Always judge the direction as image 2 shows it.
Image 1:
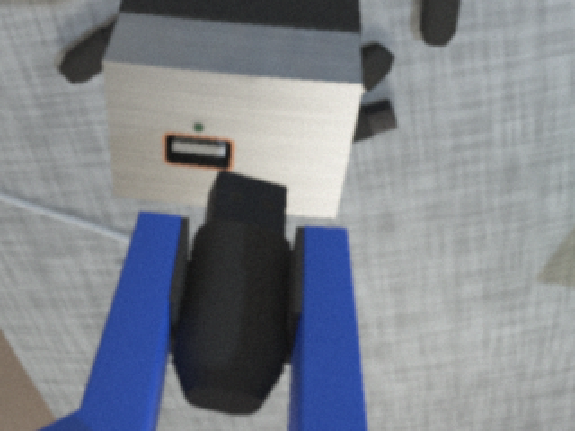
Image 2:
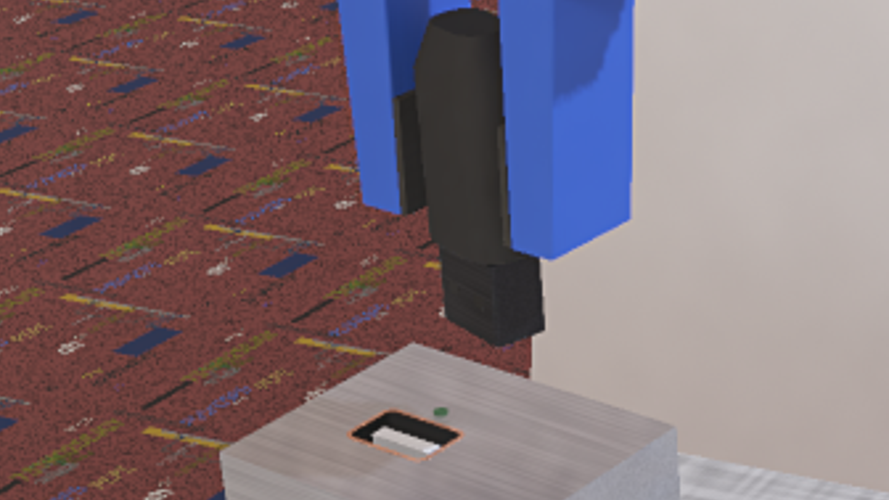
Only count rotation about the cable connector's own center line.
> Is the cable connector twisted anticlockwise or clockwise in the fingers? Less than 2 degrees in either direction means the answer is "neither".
clockwise
